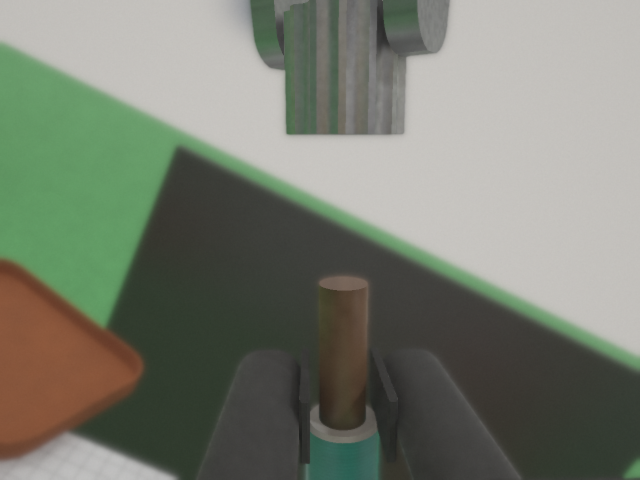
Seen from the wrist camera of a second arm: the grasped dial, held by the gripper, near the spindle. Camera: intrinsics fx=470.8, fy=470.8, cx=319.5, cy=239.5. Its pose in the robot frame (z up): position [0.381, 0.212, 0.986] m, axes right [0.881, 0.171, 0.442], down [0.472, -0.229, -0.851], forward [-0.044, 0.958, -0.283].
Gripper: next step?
It's lined up and straight, so guide it straight on.
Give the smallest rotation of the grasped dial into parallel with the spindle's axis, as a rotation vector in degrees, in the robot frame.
[0, 0, 0]
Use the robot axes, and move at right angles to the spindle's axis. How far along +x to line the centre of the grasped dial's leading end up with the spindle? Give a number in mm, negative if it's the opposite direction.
0.0
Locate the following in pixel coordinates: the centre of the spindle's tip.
(343, 282)
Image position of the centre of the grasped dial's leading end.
(344, 134)
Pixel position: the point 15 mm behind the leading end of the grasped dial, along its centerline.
(345, 19)
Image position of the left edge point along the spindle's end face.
(318, 282)
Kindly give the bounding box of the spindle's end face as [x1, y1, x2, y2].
[318, 276, 368, 290]
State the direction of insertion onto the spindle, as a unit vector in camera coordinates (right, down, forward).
[0.00, 0.98, 0.20]
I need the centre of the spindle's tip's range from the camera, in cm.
7.0 cm
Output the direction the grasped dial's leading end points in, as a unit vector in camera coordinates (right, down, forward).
[0.00, 0.98, 0.20]
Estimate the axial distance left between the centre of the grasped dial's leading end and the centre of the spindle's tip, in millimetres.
21.5 mm
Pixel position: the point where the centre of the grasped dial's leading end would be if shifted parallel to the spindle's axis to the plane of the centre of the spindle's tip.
(343, 282)
